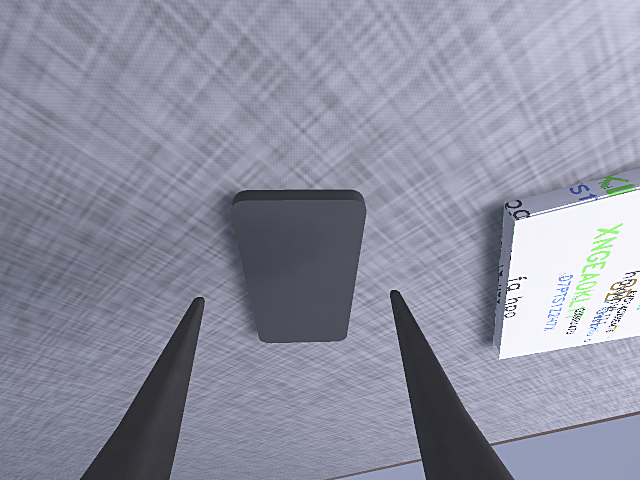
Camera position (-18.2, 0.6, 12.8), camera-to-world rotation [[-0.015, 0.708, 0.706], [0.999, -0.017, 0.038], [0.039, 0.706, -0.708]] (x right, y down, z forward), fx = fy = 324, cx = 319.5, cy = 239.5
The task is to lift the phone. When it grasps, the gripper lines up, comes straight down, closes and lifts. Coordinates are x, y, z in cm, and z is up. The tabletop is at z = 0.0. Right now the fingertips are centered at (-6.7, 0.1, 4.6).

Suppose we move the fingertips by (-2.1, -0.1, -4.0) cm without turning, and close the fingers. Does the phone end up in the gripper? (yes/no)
no
